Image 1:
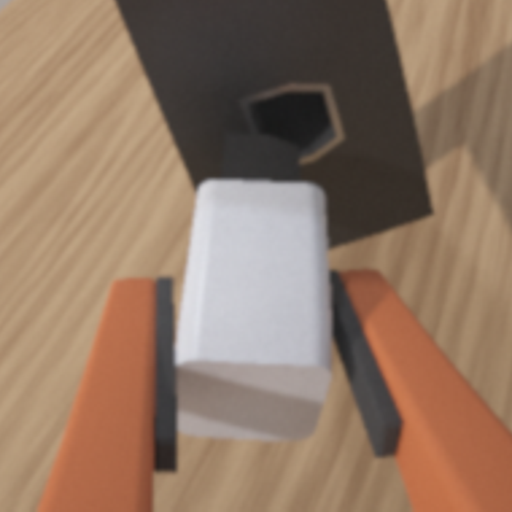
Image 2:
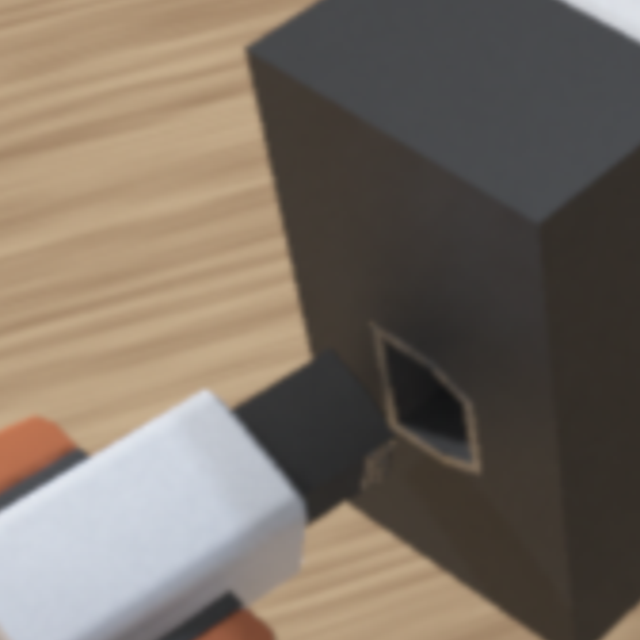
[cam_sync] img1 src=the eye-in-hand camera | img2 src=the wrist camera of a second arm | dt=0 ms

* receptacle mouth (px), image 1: [295, 125]
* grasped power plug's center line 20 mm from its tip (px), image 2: [203, 515]
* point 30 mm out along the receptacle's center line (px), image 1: [329, 256]
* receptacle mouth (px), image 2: [428, 407]
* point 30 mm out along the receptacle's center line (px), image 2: [212, 582]
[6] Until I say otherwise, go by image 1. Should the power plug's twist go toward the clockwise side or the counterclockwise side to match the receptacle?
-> counterclockwise
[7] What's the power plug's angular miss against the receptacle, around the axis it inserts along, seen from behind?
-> 19 degrees clockwise
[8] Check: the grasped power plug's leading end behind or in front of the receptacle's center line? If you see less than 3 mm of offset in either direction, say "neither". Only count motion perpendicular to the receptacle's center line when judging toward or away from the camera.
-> behind
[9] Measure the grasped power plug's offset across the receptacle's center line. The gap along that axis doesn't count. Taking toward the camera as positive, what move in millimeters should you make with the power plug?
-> 4 mm
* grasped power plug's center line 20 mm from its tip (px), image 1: [256, 259]
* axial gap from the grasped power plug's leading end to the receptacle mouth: 4 mm
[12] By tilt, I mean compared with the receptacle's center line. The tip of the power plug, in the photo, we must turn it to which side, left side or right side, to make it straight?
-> left
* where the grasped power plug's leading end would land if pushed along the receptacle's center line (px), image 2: [385, 396]
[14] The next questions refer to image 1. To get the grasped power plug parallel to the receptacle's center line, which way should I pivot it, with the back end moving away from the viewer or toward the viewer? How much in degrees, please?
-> toward, 1°
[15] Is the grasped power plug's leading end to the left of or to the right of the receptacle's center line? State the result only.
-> left
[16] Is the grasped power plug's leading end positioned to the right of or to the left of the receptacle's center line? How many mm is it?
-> left, 7 mm
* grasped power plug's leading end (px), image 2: [361, 415]
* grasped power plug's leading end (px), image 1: [260, 166]
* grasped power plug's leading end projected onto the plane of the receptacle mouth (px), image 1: [257, 153]
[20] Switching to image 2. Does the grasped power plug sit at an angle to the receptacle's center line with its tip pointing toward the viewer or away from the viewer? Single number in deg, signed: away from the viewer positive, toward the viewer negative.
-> -5
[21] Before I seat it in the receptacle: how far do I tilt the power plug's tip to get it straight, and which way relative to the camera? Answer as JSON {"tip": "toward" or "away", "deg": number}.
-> {"tip": "away", "deg": 5}
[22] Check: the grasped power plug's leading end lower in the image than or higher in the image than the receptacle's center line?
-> higher
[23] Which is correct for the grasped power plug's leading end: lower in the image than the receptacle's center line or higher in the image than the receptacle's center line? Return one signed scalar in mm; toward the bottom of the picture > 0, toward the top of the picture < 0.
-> -4
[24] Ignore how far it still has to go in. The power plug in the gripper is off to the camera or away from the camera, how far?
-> Away from the camera, 7 mm.
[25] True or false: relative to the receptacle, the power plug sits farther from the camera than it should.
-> True
